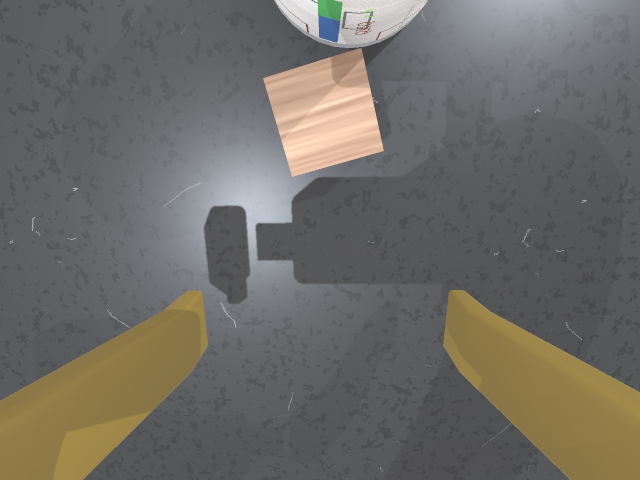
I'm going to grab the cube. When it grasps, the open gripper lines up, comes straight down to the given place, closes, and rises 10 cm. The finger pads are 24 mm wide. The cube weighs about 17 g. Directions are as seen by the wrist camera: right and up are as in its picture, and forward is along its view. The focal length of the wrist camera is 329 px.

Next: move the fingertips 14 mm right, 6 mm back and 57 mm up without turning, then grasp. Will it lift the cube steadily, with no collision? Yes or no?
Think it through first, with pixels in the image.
Open fingertips: [237, 164] and [490, 162]
Their height above the table: 19 mm
Way in: clear.
The fingers overlap it by 12 mm from their tips.
Width at the pads: 33 mm
Once gripped, the pads press on it about 10° from head-on.
Weight: about 17 g
Center of mass: [324, 119], 11 mm horizontally from the middle of where it's gripped
The pads can hold that.
Answer: Yes
